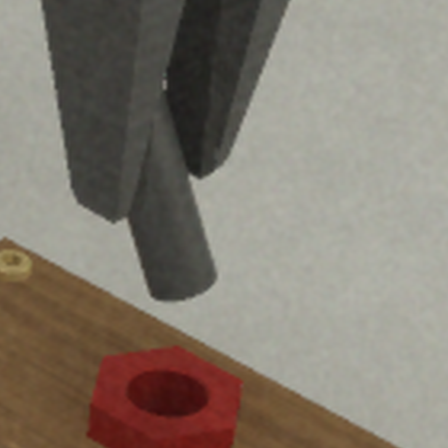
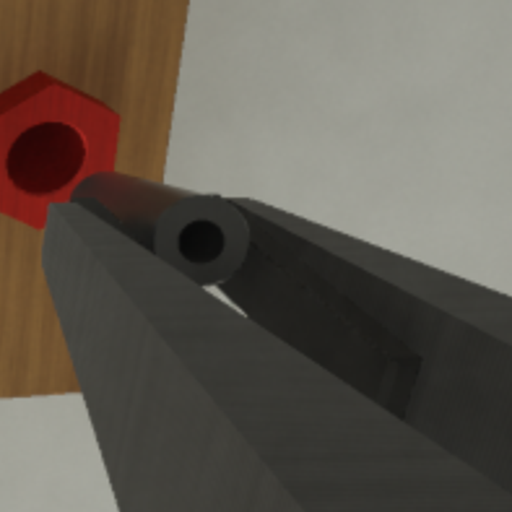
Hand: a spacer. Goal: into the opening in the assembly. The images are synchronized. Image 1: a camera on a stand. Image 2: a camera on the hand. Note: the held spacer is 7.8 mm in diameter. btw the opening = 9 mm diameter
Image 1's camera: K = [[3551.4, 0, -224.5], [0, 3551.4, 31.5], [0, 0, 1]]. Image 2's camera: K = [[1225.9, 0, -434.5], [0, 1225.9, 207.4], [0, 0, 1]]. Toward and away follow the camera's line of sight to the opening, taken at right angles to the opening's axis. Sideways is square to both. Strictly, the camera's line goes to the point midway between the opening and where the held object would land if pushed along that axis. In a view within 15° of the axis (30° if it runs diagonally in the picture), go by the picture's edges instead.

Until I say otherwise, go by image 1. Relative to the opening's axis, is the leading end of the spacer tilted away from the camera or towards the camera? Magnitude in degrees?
4° towards
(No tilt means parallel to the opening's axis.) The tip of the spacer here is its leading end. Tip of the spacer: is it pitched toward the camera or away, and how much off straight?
Toward, 4°
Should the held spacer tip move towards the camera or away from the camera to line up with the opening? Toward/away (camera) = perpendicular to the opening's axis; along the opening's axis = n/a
towards
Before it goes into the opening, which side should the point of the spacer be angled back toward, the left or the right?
It should be angled back toward the left.
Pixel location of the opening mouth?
(167, 391)
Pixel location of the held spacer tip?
(183, 283)
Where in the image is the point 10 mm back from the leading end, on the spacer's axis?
(159, 204)
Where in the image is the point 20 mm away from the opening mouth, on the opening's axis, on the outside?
(186, 241)
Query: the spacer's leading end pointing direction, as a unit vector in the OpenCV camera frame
[0.29, 0.88, 0.37]
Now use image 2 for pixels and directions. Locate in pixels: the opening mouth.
(46, 159)
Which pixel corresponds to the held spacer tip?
(106, 208)
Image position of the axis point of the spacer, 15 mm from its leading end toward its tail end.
(154, 225)
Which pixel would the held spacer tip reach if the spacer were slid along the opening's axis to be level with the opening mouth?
(54, 156)
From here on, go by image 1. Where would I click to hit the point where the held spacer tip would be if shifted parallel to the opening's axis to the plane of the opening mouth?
(170, 387)
